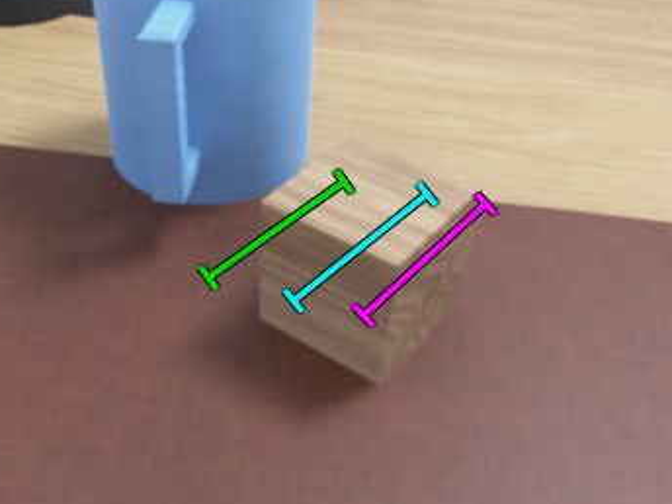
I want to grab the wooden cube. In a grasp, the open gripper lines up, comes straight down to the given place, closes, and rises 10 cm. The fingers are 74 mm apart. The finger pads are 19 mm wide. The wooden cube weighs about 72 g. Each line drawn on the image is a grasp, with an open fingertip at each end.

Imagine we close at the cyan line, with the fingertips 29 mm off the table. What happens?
It's held firmly, and lifts cleanly.
